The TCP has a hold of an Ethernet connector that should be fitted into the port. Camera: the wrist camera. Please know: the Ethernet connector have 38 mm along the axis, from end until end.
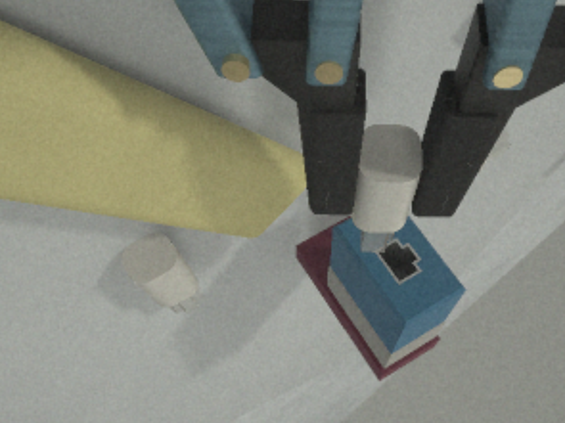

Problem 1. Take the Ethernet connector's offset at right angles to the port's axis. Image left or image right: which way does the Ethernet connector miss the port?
Image left
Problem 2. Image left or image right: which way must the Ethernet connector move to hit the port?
Image right
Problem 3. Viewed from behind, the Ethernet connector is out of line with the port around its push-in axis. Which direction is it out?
Clockwise
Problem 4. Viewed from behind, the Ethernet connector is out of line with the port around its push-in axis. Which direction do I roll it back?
Counterclockwise
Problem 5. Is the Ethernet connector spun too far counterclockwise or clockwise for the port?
Clockwise
